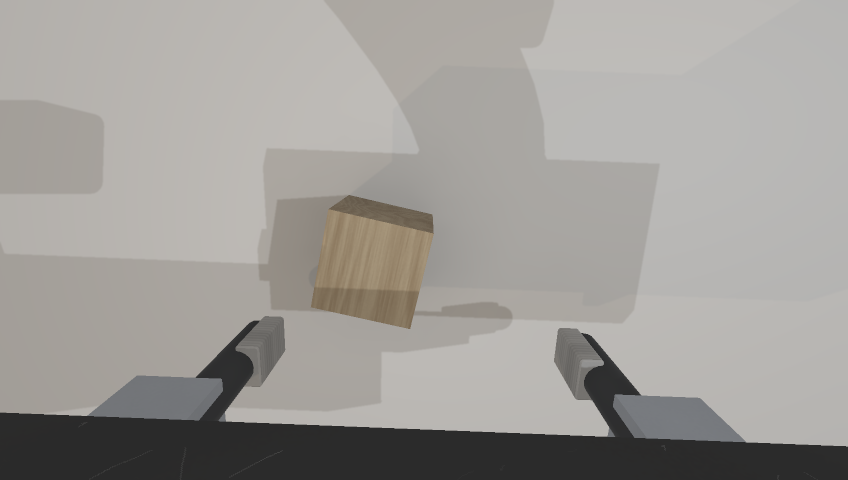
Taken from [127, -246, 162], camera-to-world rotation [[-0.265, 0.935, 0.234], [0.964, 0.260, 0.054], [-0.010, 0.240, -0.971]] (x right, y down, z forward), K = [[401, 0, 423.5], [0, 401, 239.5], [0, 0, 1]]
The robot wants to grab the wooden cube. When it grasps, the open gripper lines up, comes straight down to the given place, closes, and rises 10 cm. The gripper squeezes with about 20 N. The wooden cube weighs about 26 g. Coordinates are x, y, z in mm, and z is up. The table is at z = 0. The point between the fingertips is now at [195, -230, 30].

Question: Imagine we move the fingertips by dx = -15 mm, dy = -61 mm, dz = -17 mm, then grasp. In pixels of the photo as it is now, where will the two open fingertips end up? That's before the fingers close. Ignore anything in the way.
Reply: [153, 241] and [406, 251]

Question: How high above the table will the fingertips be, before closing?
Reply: 13 mm

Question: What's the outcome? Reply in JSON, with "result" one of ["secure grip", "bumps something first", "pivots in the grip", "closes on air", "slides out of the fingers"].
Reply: {"result": "bumps something first"}

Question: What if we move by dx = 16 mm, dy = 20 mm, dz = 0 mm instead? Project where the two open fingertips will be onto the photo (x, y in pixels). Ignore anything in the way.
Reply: [328, 383] and [590, 394]

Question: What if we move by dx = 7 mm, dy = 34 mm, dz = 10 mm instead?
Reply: [367, 390] and [650, 401]

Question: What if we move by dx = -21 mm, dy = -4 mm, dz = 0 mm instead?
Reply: [284, 279] and [565, 290]

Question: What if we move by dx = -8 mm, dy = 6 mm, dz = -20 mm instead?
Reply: [320, 298] and [561, 307]
